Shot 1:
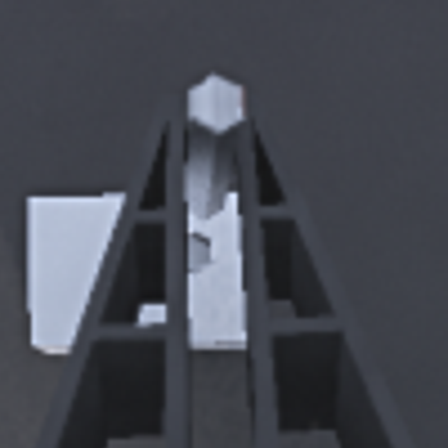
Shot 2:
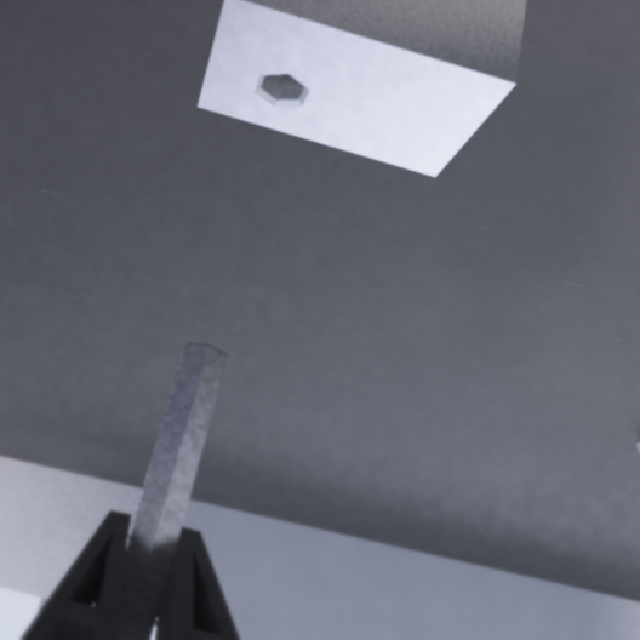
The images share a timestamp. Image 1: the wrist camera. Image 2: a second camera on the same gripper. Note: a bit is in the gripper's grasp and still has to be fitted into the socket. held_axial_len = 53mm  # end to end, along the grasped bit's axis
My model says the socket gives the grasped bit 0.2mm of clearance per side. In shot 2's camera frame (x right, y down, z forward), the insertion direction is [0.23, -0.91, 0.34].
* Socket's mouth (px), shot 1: (194, 250)
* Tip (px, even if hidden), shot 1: (203, 199)
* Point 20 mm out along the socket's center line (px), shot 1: (193, 234)
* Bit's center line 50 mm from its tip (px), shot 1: (216, 109)
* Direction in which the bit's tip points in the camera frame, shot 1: [-0.05, 0.43, 0.90]
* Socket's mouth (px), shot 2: (281, 91)
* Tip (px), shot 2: (206, 349)
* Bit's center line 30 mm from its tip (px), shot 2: (147, 559)
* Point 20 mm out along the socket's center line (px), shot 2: (255, 198)
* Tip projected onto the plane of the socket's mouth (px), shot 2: (269, 94)
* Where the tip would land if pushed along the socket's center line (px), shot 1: (202, 241)
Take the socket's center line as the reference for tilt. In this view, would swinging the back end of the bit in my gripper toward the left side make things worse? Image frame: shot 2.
Yes
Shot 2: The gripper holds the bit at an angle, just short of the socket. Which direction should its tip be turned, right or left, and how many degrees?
Left, 2 degrees
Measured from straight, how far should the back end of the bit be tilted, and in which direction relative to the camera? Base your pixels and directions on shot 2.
2°, toward the camera
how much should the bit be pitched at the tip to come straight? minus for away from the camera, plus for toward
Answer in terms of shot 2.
-2°
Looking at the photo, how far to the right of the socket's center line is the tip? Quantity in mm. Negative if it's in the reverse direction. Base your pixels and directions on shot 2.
-1.7
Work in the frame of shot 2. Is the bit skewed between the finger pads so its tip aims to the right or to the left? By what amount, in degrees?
Right, 3°
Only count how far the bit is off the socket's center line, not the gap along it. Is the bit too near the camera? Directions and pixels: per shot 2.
No
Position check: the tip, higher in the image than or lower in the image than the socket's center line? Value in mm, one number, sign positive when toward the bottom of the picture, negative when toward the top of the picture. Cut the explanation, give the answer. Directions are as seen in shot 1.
-1.8
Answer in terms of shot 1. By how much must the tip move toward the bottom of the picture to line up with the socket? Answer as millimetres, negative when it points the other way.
1.8
